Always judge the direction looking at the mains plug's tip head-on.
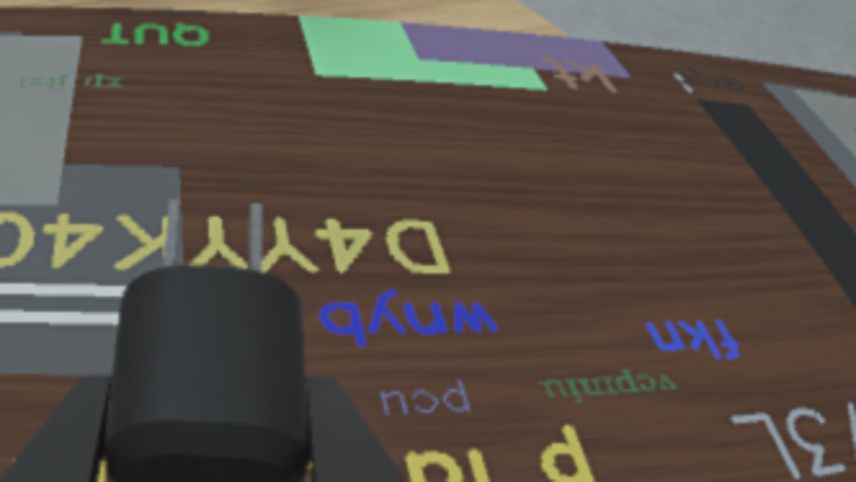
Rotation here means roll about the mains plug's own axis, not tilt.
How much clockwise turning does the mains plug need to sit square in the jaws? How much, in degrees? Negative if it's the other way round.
5
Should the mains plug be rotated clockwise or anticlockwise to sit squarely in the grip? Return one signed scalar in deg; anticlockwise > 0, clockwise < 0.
-5
